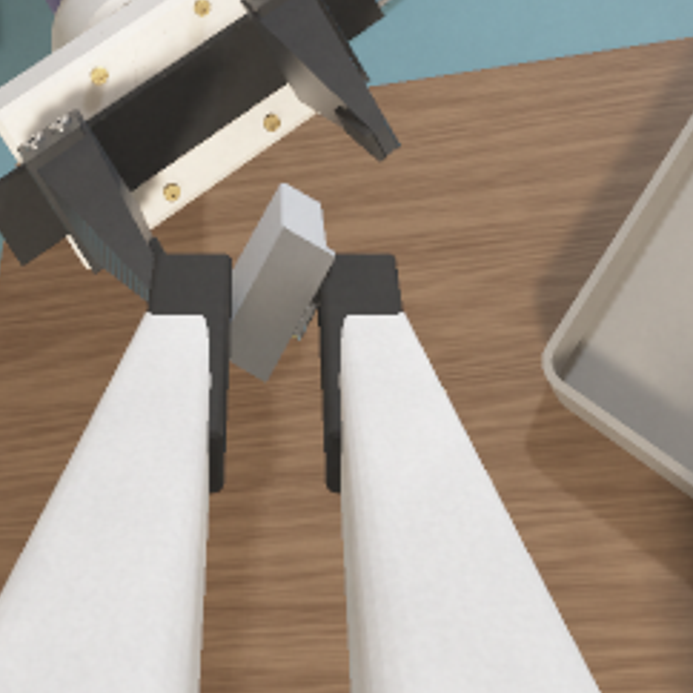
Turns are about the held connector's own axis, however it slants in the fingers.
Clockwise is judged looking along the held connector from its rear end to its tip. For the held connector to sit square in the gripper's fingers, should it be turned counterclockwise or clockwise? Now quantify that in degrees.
30 deg counterclockwise
